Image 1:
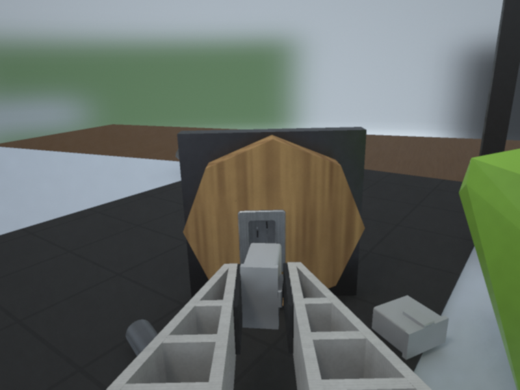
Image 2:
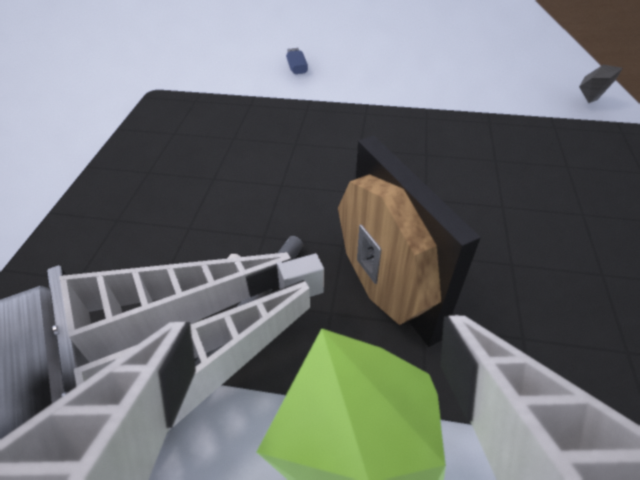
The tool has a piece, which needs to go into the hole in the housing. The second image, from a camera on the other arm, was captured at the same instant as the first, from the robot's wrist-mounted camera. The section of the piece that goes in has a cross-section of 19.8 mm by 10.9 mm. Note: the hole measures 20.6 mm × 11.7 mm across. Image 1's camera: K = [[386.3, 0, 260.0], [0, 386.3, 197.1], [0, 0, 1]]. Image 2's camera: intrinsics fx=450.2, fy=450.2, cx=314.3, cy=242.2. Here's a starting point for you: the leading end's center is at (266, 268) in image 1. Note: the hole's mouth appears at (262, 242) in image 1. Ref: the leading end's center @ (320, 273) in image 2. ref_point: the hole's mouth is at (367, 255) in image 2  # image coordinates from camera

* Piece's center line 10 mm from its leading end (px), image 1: (263, 282)
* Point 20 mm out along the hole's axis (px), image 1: (262, 264)
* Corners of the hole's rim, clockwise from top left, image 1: (248, 220), (275, 220), (276, 263), (249, 264)
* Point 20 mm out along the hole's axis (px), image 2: (333, 269)
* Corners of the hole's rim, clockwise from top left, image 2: (362, 234), (374, 249), (371, 275), (360, 260)
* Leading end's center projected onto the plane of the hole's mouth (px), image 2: (368, 253)
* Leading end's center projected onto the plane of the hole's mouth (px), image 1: (264, 236)
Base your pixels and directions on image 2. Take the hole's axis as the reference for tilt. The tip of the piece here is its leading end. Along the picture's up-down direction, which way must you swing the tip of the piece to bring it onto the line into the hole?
Upward
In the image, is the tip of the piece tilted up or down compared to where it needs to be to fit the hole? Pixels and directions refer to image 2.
down
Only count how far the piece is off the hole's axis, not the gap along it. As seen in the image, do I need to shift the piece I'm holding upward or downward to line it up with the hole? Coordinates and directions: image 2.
downward
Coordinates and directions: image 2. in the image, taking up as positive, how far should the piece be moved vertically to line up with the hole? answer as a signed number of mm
-1 mm
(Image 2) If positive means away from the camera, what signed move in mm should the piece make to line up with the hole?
+3 mm
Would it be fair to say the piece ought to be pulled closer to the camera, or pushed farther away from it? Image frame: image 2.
pushed
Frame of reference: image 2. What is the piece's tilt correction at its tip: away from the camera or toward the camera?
The tip needs 3° away from the camera.
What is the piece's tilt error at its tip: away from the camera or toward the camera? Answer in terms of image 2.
The tip is off by 3° toward the camera.
